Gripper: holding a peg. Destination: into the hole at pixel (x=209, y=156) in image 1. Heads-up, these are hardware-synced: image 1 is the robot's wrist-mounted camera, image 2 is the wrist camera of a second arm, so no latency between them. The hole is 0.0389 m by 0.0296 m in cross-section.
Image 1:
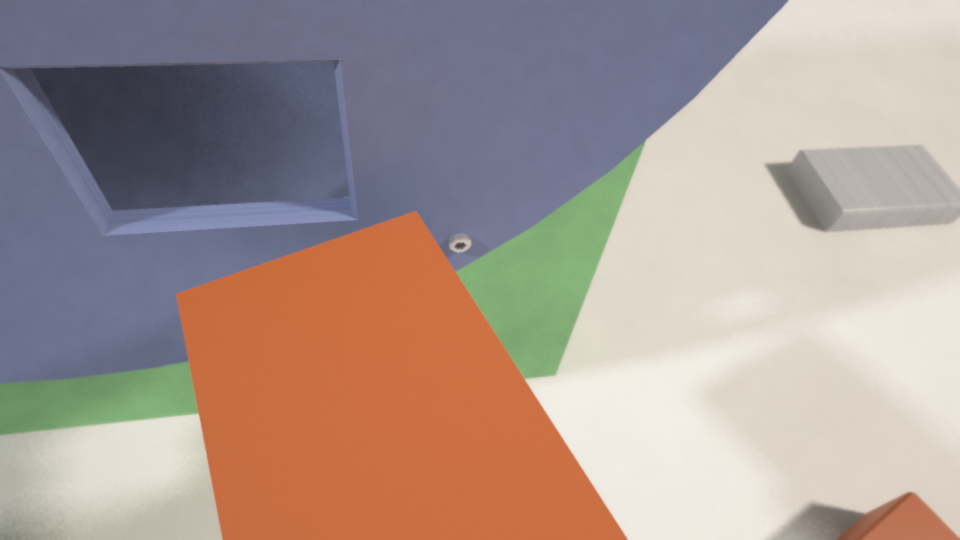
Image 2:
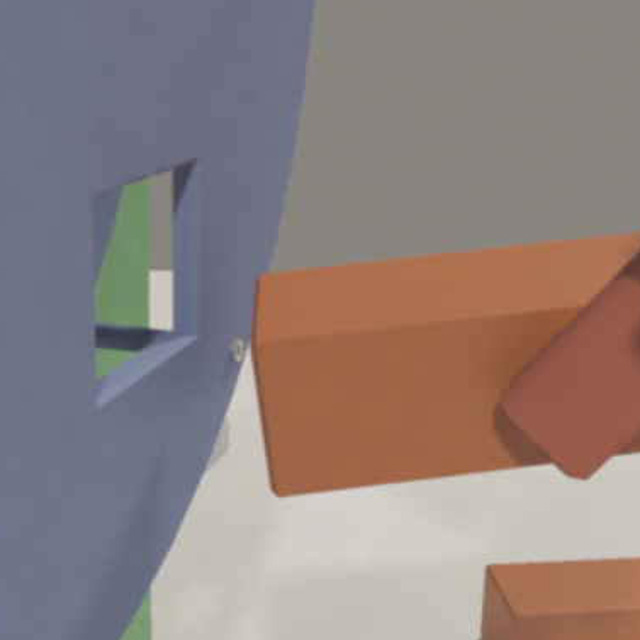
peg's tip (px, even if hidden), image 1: x=321, y=303
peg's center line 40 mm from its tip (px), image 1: x=411, y=523
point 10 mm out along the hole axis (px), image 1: x=201, y=206
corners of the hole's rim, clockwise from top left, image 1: x=10, y=73, x=333, y=66, x=351, y=216, x=106, y=231
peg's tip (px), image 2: x=262, y=380
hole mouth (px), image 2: x=151, y=273
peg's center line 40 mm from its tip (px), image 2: x=495, y=353
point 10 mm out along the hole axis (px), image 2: x=212, y=279
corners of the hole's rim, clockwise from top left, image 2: x=95, y=199, x=197, y=162, x=196, y=332, x=99, y=400
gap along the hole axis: 13.9 mm
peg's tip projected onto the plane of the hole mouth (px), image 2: x=184, y=371
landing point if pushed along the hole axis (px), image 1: x=321, y=238
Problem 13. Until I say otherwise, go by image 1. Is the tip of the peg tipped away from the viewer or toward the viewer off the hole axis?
away
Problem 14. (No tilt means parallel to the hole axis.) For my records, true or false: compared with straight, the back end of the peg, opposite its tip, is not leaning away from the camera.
True
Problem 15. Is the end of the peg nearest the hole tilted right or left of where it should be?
left
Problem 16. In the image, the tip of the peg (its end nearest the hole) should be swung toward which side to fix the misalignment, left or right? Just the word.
right
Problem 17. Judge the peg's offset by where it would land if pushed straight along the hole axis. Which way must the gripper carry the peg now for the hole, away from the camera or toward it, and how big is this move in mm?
Toward the camera, 16.7 mm.
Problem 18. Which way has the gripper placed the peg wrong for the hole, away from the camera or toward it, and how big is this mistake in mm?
Away from the camera, 16.7 mm.
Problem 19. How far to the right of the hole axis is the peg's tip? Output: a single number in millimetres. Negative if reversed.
+17.8
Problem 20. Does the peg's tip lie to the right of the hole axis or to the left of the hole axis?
right
